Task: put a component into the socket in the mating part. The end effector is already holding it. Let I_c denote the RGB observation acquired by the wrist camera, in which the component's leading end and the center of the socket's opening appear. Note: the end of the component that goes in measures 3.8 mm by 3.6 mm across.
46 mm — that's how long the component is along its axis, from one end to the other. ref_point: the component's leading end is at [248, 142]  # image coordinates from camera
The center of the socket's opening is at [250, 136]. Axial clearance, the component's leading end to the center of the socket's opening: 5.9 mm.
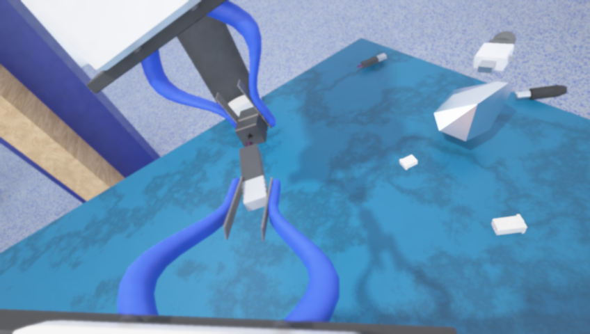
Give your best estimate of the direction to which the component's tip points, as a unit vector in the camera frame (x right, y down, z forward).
[-0.19, -0.60, 0.77]
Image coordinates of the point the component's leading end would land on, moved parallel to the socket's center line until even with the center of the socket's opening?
[250, 136]
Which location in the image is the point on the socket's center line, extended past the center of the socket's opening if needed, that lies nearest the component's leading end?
[249, 142]
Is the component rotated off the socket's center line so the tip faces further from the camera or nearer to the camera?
Further
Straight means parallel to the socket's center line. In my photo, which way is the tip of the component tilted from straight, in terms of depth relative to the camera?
Away from the camera
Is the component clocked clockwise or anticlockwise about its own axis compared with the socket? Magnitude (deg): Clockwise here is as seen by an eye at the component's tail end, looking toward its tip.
Can't tell exactly from this view: probably between 14° clockwise and 27° anticlockwise. A closer look or another angle would help.
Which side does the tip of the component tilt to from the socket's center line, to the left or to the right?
Left
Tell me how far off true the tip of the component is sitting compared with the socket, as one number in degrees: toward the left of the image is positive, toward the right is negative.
11°
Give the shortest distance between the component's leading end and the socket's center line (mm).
0.1 mm
